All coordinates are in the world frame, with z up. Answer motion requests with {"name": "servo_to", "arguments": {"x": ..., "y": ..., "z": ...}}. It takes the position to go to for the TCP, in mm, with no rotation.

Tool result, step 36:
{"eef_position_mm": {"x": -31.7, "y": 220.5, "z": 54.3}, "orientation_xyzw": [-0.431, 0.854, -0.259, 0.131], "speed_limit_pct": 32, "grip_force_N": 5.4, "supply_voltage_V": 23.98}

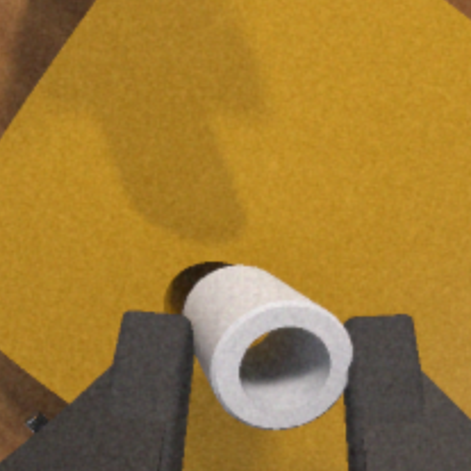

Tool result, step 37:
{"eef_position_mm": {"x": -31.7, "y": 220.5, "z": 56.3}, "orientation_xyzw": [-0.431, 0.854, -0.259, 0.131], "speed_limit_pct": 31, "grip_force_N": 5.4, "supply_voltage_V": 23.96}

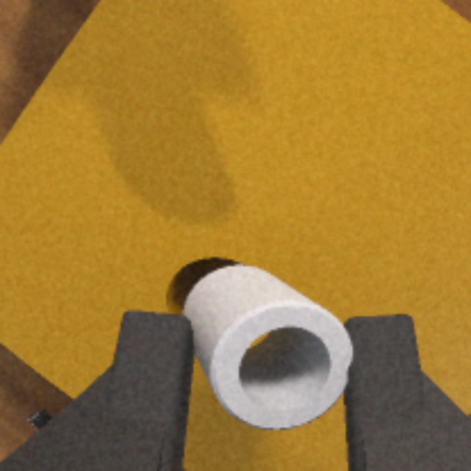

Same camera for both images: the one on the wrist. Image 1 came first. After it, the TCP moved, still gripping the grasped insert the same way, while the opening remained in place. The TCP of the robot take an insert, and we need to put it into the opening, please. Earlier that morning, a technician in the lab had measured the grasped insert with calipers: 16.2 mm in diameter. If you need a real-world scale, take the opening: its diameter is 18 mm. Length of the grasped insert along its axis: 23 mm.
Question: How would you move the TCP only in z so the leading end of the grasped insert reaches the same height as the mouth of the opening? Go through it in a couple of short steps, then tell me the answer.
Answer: Now at {"x": -31.7, "y": 220.5, "z": 56.3}
Move by {"x": 0.0, "y": 0.0, "z": -12.9}
x: -31.7 + 0.0 = -31.7
y: 220.5 + 0.0 = 220.5
z: 56.3 - 12.9 = 43.4
So: {"name": "servo_to", "arguments": {"x": -31.7, "y": 220.5, "z": 43.4}}
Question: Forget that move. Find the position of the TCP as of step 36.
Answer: {"x": -31.7, "y": 220.5, "z": 54.3}
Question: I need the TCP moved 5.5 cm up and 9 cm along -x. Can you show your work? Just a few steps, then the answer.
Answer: Now at {"x": -31.7, "y": 220.5, "z": 56.3}
Move by {"x": -90.0, "y": 0.0, "z": 55.0}
x: -31.7 - 90.0 = -121.7
y: 220.5 + 0.0 = 220.5
z: 56.3 + 55.0 = 111.3
So: {"name": "servo_to", "arguments": {"x": -121.7, "y": 220.5, "z": 111.3}}
